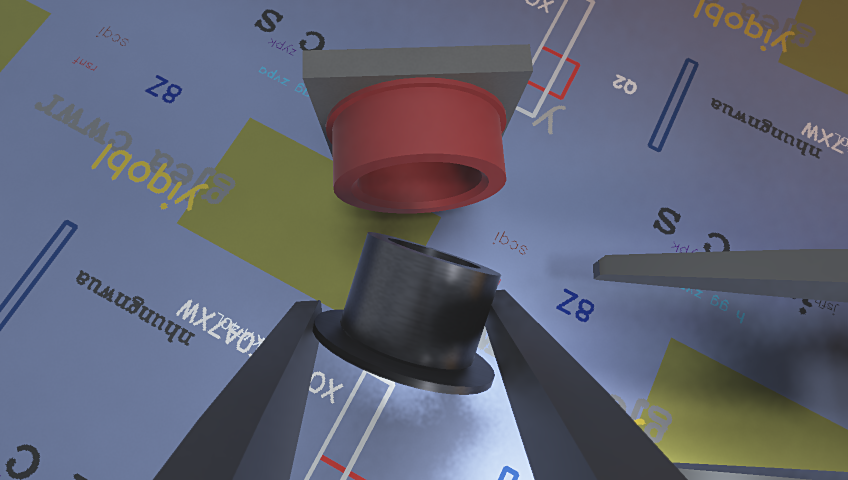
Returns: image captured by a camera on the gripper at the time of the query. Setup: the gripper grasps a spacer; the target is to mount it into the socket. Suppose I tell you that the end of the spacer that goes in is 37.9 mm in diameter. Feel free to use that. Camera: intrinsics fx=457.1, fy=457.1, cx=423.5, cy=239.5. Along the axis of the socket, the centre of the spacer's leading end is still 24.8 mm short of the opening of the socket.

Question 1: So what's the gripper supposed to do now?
Tilt the spacer's rear end 21.4° right and 15.8° closer to the camera, pivoting on its leading end. Move the spacer 2.9 mm left and 17.4 mm farther from the camera. Then guide it straight in.
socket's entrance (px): (420, 188)
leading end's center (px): (434, 253)
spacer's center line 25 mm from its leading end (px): (406, 339)
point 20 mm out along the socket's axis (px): (424, 249)
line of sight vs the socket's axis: 70.6°
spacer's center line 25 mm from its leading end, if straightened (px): (440, 346)
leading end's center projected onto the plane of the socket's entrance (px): (428, 167)
